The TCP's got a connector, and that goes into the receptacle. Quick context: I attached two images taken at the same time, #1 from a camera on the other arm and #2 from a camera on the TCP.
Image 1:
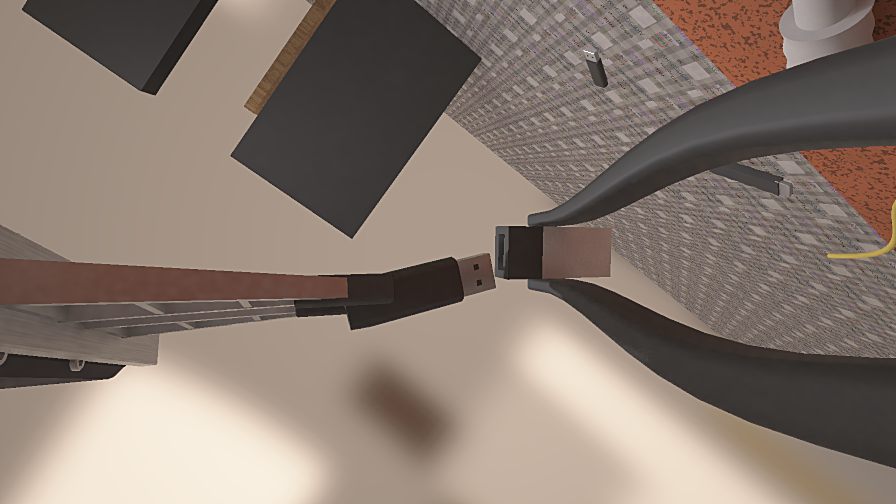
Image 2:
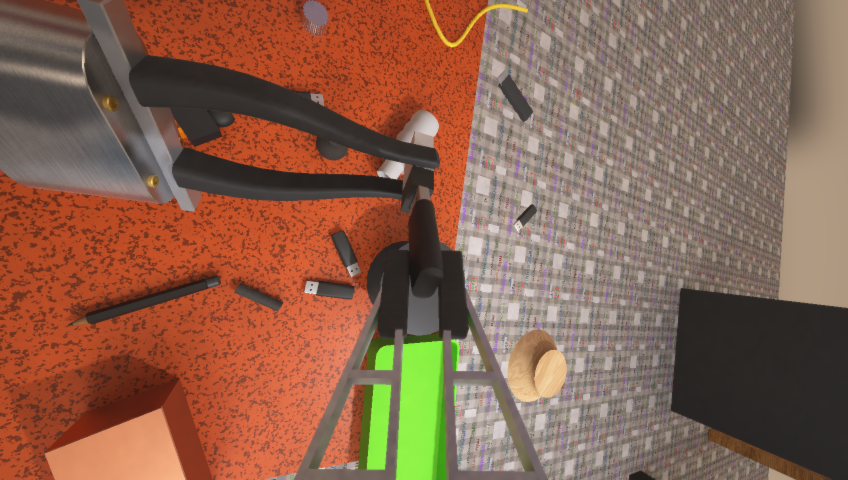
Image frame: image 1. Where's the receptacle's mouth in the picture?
[501, 252]

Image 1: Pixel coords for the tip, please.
[490, 270]

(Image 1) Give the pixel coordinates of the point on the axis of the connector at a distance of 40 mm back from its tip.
[373, 300]

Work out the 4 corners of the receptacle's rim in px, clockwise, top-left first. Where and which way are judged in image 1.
[498, 234], [504, 234], [504, 270], [498, 269]

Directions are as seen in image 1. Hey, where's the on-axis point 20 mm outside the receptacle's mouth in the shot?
[445, 252]

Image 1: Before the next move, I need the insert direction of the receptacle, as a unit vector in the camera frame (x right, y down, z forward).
[0.95, 0.00, 0.32]

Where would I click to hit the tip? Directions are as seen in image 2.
[419, 198]

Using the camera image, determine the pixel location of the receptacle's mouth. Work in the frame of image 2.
[416, 201]

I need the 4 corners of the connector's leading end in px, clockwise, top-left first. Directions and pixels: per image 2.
[418, 185], [428, 187], [419, 210], [410, 208]

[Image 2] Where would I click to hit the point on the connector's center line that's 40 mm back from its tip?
[425, 263]

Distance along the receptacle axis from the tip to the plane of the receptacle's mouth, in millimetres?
4.2 mm

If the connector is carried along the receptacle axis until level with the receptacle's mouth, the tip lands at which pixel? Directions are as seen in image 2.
[419, 191]

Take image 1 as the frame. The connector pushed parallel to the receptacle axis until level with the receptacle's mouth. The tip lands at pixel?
[501, 269]

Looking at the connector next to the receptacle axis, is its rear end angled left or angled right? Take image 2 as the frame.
right

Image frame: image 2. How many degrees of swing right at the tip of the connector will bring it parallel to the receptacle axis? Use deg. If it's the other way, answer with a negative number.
3.8

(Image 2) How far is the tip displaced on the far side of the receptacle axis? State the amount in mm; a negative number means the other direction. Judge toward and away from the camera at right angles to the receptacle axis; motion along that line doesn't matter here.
-5.9

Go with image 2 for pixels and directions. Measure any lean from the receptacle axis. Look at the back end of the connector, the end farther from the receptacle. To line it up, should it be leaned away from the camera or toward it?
Away

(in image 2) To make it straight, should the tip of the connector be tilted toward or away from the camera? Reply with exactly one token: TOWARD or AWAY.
TOWARD

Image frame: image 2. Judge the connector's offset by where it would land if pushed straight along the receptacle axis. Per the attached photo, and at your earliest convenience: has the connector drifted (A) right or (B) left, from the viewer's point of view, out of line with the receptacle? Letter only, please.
A

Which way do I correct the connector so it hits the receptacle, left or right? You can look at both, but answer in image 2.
left

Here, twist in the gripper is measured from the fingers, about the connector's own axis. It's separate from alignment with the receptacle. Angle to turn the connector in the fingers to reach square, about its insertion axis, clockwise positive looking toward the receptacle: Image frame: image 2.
-18.3°

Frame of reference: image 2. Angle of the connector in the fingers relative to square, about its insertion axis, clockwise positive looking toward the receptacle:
+18.3°

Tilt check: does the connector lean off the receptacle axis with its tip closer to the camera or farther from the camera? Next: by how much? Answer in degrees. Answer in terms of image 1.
closer, 1.1 deg
